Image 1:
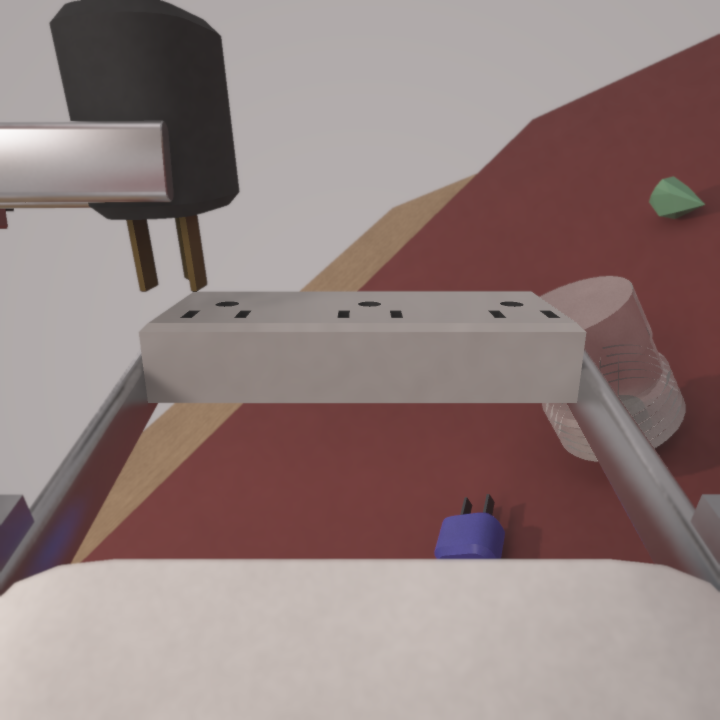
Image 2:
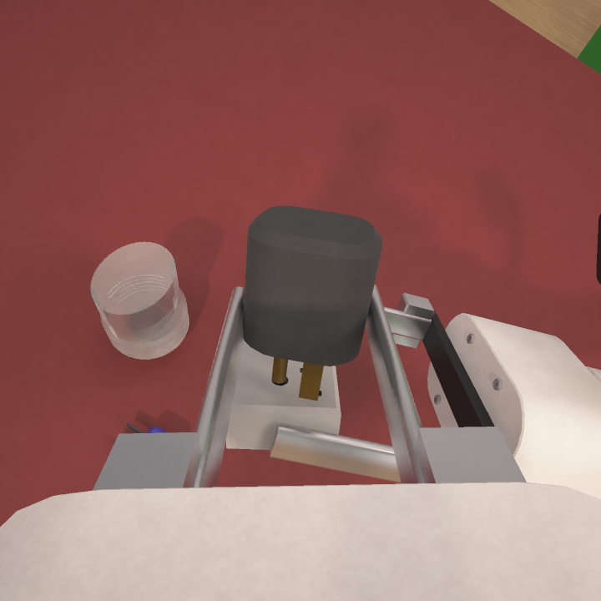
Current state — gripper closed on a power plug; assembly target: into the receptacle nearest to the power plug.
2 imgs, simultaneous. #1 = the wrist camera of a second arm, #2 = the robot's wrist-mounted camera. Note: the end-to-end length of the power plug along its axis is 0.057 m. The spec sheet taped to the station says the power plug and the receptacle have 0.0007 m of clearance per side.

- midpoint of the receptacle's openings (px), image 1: (221, 309)
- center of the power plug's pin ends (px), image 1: (184, 283)
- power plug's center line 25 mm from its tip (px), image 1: (166, 177)
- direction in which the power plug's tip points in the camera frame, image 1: [0.04, 0.93, 0.37]
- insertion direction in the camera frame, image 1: [0.00, 0.95, 0.31]
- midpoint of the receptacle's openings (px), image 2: (296, 380)
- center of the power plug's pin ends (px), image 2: (295, 382)
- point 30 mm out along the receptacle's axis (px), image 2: (300, 308)
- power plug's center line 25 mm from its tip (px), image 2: (304, 321)
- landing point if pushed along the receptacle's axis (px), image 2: (294, 397)
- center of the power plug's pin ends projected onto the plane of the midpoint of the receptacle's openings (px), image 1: (186, 308)

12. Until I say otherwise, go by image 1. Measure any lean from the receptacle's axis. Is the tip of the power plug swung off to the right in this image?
Yes.

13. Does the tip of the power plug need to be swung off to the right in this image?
No.

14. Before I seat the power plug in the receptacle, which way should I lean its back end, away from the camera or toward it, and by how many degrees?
Away from the camera, by 2 degrees.

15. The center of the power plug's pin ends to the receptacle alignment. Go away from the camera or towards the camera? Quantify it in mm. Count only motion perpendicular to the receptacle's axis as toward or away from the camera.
3 mm towards

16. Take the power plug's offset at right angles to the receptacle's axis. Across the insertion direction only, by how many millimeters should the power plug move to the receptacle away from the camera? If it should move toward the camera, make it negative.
-3 mm

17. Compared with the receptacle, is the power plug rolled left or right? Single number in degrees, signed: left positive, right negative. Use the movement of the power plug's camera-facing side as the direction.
8

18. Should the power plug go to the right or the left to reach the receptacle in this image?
The right

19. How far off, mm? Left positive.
8 mm

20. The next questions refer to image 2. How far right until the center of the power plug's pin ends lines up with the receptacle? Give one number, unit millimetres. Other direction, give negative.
0

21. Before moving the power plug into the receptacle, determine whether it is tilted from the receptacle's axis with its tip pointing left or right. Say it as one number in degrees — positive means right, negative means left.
-3

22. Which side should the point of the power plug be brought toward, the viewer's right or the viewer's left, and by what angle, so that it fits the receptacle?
The viewer's right, 3°

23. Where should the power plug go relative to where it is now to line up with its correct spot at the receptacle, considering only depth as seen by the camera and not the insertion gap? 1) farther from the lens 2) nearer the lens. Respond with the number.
1
